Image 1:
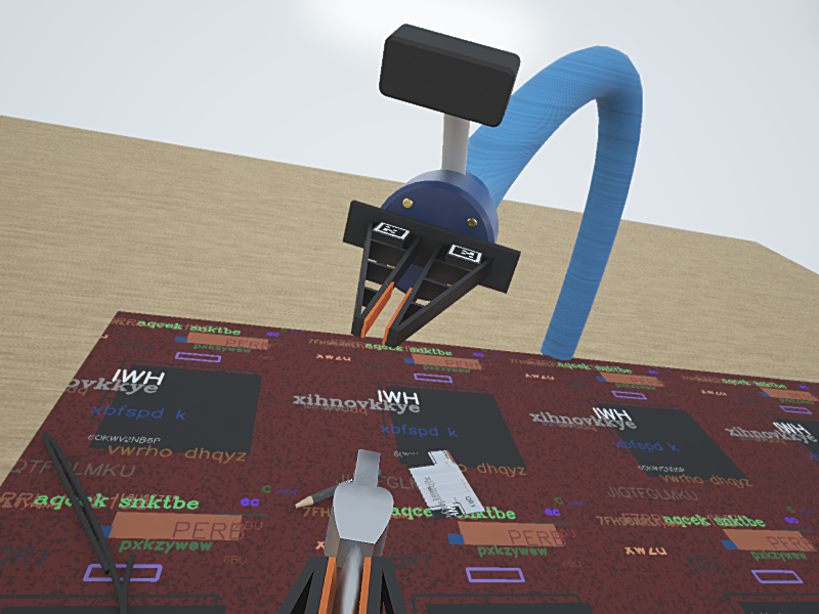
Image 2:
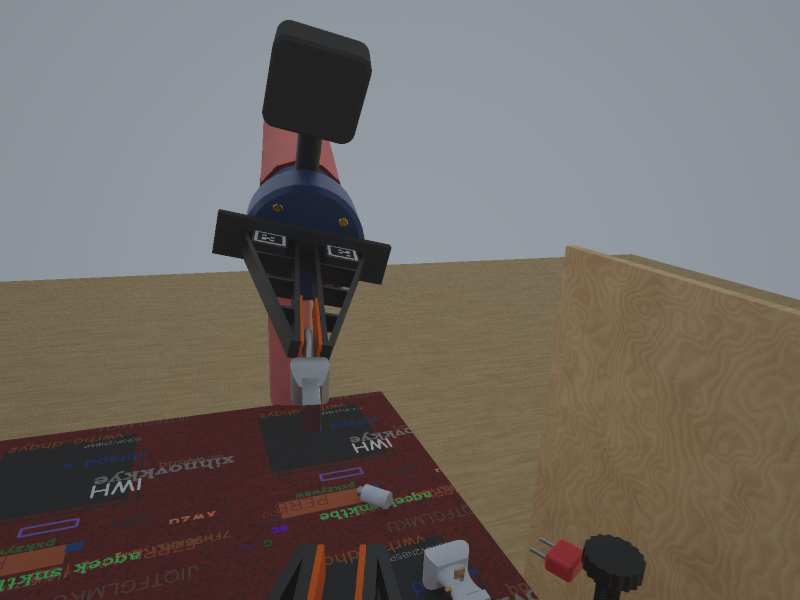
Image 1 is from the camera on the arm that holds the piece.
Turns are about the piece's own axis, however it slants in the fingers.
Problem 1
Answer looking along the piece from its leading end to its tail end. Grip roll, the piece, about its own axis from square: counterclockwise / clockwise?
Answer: Counterclockwise
